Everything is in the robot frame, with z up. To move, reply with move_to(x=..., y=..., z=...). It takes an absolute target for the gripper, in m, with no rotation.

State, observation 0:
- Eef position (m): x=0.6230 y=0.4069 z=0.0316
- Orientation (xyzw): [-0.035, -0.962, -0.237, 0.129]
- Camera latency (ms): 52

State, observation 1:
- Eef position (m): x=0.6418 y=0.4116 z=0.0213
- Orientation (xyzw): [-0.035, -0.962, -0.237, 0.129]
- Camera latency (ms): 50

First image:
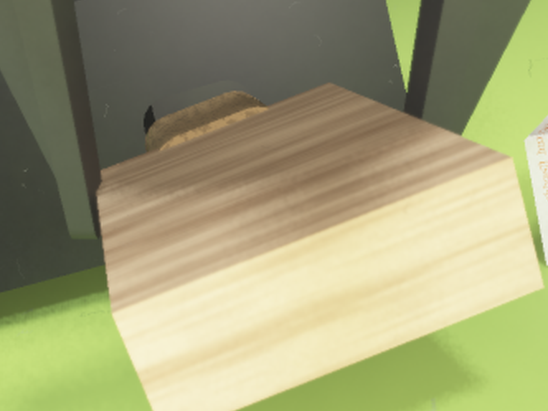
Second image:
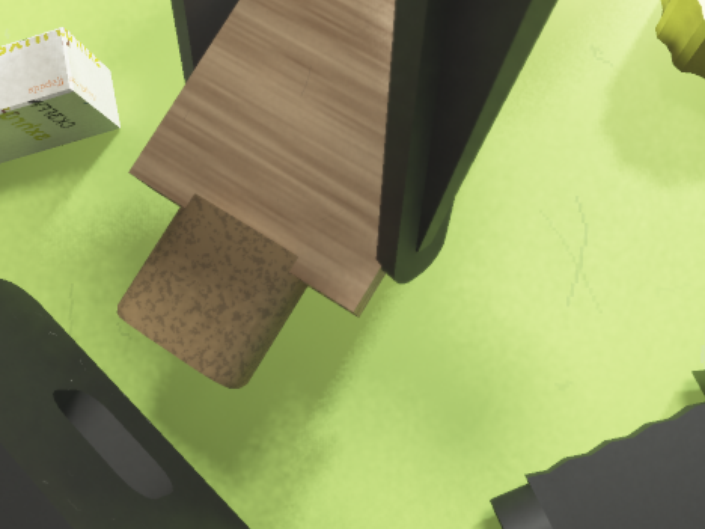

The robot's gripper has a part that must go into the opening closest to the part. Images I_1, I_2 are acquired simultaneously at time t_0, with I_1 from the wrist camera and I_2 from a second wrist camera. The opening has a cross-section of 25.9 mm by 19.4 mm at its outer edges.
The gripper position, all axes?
x=0.6418 y=0.4116 z=0.0213
